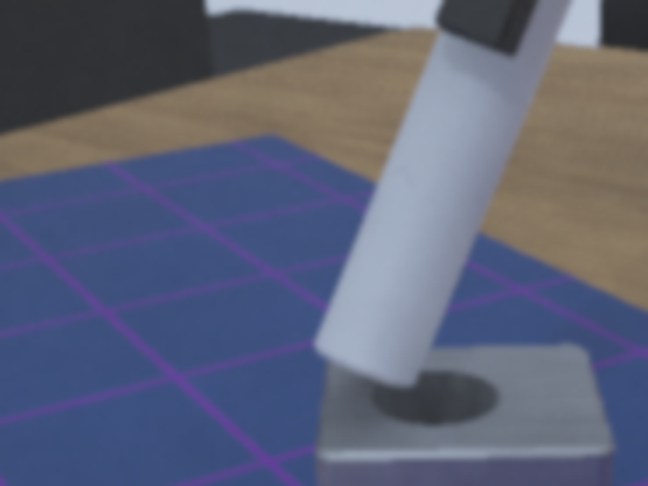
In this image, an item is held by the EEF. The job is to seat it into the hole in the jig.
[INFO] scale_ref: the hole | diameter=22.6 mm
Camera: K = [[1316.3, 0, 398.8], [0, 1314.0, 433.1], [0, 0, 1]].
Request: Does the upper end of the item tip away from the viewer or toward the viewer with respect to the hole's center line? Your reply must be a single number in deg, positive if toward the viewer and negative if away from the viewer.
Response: -18

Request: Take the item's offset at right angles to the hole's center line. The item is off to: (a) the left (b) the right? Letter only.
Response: a

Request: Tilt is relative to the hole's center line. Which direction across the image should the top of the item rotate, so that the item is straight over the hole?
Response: Left

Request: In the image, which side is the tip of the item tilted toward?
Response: Left

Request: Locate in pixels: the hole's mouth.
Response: (435, 396)

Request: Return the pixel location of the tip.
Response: (362, 369)

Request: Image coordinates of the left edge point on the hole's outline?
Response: (372, 398)

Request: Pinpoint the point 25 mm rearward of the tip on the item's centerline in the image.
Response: (416, 236)

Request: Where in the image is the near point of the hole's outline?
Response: (438, 425)

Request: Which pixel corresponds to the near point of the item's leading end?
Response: (367, 376)

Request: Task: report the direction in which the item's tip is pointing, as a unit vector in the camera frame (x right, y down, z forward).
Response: [-0.38, 0.91, 0.15]

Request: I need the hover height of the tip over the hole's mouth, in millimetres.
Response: 4.3

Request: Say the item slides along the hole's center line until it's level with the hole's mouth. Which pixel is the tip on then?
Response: (363, 390)
